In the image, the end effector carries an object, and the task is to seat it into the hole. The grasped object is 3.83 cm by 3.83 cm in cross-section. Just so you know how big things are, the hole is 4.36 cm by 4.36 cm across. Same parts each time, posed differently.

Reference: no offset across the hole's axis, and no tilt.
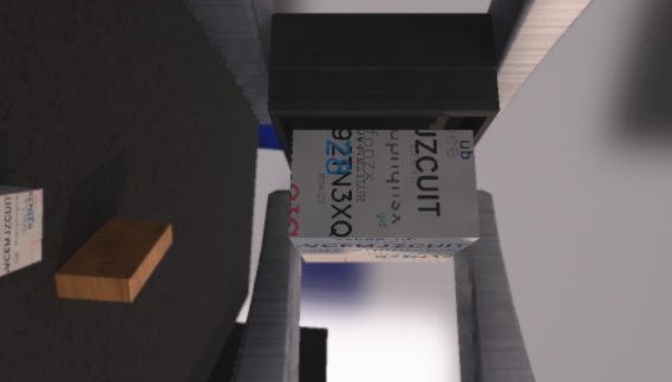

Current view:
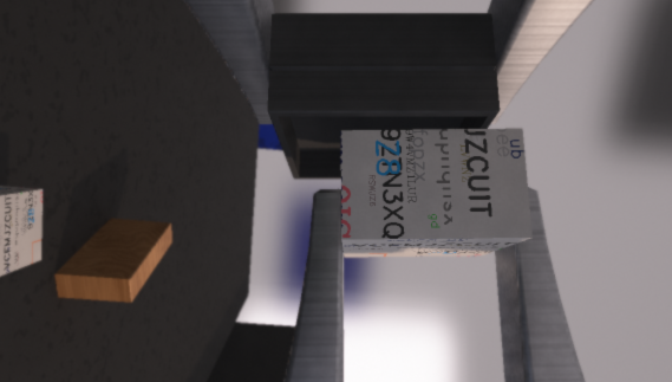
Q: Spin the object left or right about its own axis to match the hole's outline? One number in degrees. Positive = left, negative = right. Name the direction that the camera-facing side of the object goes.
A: 0
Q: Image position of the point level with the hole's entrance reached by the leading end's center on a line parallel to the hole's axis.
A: (419, 151)
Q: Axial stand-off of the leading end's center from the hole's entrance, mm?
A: 1.2 mm

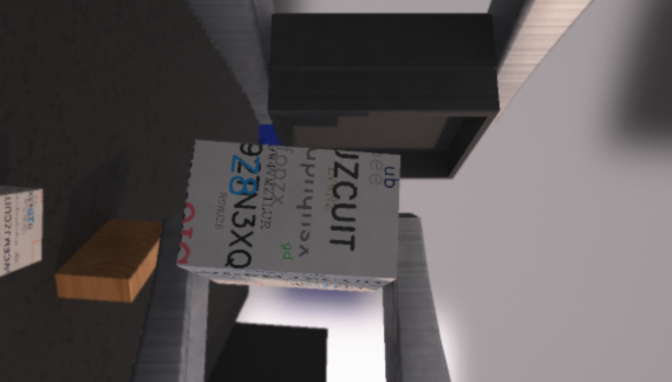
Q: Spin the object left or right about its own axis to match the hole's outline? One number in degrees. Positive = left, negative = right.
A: 4
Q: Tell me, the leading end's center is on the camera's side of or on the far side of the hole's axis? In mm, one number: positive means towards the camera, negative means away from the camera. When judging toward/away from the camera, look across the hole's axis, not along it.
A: 10.8
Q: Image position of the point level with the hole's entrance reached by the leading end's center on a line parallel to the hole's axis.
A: (302, 135)
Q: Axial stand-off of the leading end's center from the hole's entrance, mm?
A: 9.8 mm

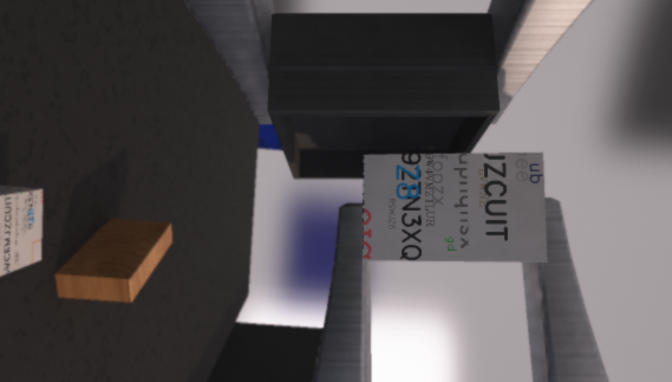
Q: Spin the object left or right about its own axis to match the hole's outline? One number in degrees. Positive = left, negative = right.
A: -6
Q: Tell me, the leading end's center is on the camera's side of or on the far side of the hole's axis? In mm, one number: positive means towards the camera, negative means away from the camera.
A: -5.1
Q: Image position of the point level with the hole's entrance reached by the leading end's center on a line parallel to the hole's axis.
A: (444, 156)
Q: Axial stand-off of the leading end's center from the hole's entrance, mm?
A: 3.3 mm

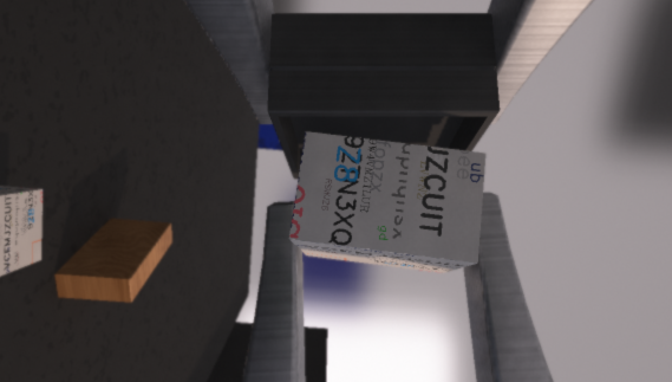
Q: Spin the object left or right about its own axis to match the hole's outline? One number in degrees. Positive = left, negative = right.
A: 0
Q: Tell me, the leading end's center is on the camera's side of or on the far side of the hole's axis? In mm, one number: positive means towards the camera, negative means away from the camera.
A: -0.2
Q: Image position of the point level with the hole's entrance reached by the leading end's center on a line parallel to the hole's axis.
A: (388, 152)
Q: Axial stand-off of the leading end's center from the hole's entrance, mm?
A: 3.6 mm

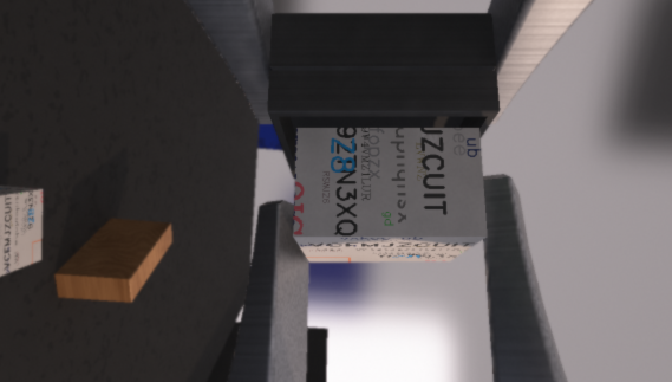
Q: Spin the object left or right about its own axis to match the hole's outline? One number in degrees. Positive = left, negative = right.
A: 0
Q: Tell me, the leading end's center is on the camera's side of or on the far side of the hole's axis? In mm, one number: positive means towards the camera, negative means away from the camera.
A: 1.4
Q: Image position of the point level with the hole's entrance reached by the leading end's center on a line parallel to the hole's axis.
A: (382, 150)
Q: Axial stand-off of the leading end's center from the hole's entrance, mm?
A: 2.0 mm

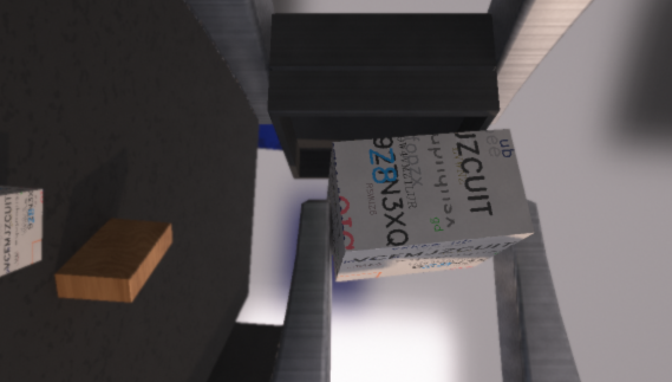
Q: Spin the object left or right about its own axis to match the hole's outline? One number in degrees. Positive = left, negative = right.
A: 5
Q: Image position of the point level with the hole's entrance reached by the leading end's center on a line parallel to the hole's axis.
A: (405, 151)
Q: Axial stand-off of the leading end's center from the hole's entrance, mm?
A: 4.4 mm

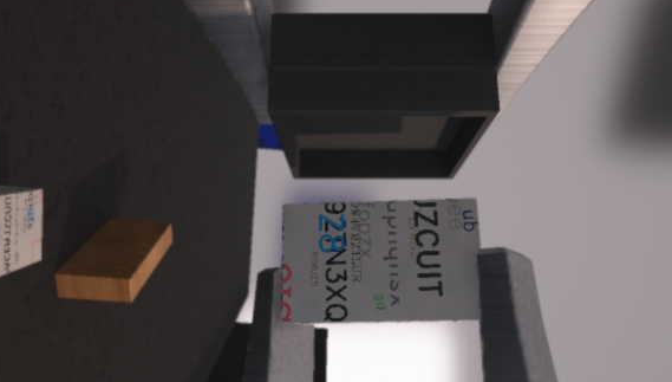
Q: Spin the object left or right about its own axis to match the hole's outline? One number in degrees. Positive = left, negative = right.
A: -4
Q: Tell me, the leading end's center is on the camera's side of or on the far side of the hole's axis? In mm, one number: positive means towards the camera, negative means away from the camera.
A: 2.8
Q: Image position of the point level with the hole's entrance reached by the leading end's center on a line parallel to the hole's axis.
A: (378, 148)
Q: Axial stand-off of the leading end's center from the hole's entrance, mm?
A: 18.2 mm
